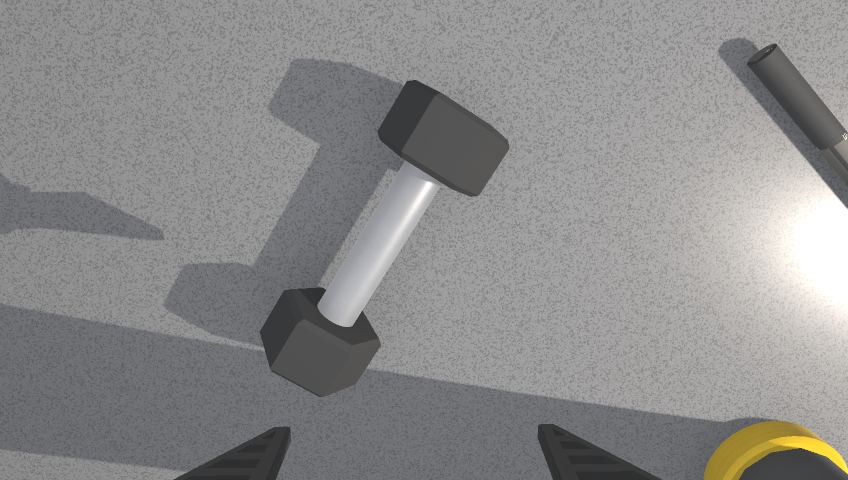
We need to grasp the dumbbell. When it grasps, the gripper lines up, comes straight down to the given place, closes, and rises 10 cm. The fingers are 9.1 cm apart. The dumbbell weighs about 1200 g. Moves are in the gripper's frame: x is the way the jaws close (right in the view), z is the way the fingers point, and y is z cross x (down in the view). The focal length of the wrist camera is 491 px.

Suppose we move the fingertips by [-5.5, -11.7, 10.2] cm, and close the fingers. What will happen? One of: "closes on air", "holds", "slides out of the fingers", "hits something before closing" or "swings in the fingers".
hits something before closing

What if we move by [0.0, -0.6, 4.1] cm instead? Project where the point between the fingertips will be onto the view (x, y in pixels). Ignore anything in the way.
[415, 363]

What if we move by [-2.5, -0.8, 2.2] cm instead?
[352, 382]

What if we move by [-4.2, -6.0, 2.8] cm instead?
[307, 256]
